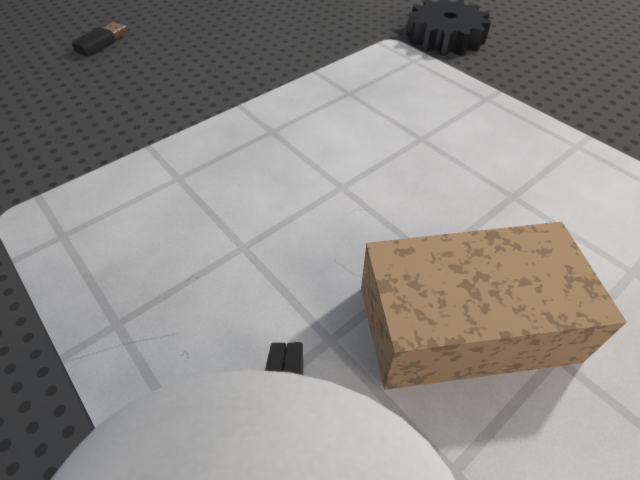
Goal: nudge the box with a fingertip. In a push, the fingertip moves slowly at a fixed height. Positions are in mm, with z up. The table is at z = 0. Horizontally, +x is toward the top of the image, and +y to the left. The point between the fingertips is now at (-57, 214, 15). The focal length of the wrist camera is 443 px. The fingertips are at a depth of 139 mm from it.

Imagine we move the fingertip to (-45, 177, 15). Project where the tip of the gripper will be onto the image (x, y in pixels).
(402, 323)

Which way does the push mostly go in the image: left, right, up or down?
right

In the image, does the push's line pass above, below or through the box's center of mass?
Through it

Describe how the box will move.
It slides along with almost no turn.

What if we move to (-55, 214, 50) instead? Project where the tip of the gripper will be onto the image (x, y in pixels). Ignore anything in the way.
(278, 291)
